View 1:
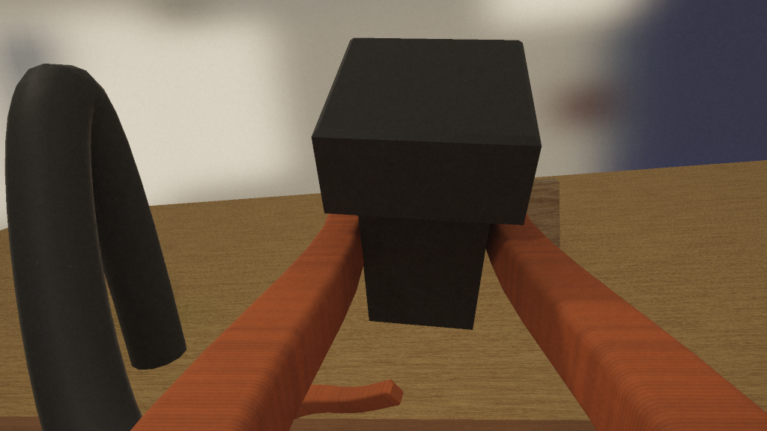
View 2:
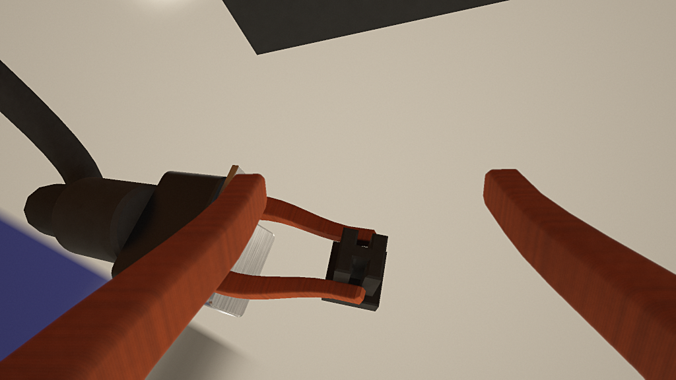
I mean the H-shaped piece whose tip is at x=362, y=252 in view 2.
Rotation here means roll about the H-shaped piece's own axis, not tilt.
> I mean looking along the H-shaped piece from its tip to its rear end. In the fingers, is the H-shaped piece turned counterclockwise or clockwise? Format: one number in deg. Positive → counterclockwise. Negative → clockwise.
6
